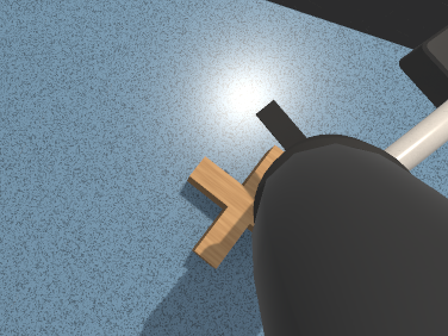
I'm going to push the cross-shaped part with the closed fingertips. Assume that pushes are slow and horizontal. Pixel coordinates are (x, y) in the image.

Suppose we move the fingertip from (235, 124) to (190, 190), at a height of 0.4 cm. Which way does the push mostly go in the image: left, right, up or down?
down

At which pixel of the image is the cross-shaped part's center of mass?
(243, 206)

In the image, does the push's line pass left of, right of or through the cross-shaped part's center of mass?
Left of it

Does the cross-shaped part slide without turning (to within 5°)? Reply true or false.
false
